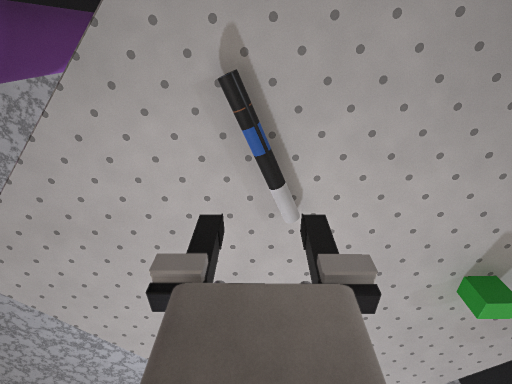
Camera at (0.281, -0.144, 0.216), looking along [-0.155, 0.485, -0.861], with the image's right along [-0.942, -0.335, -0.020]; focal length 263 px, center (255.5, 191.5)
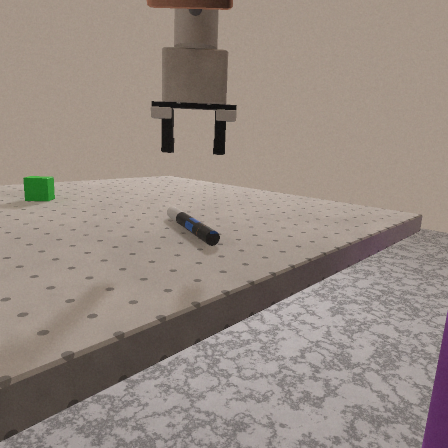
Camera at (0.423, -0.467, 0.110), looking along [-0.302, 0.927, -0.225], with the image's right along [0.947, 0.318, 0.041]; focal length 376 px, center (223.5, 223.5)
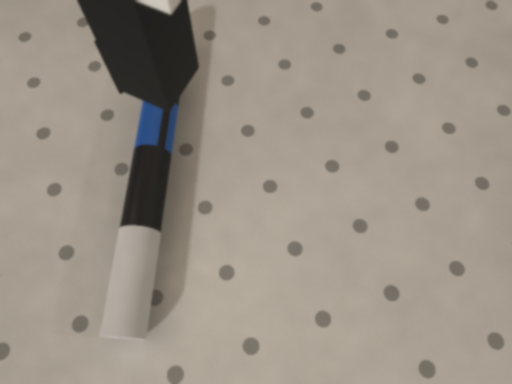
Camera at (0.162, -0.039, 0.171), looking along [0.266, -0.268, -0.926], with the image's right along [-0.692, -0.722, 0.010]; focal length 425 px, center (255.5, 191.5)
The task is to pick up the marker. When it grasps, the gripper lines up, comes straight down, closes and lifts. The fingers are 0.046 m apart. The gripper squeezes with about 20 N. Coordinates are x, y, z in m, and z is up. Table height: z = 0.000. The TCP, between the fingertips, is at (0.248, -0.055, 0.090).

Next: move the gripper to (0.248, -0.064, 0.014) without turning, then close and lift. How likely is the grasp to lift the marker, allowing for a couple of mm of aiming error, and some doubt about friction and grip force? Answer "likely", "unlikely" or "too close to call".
unlikely

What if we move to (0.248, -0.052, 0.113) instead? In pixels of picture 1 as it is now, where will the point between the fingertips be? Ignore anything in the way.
(260, 251)

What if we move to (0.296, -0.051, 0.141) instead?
(148, 271)

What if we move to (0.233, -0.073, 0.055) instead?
(291, 177)

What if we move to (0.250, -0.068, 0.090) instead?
(266, 203)
